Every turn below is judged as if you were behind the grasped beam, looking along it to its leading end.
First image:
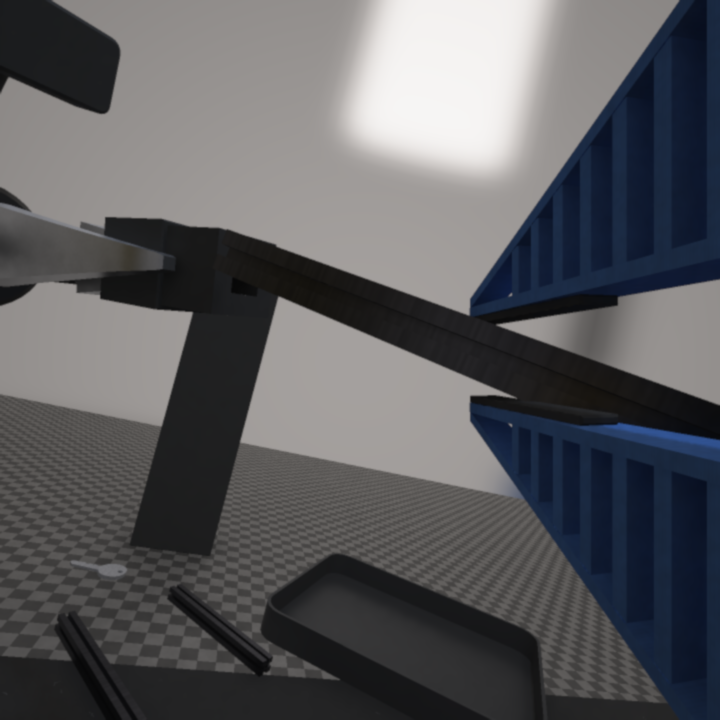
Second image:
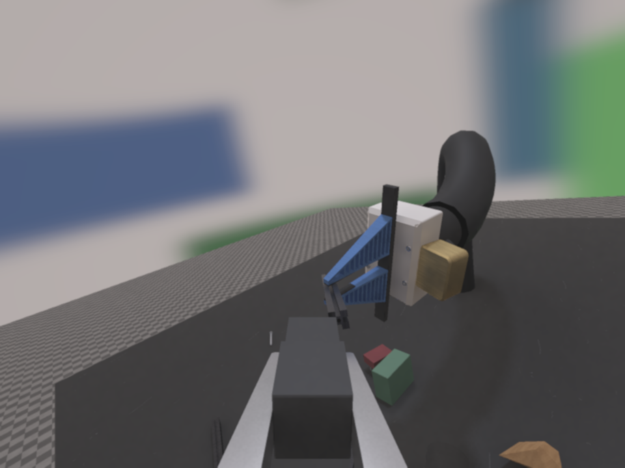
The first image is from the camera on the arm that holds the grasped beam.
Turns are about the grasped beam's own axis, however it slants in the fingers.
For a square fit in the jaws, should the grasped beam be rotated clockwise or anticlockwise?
Anticlockwise
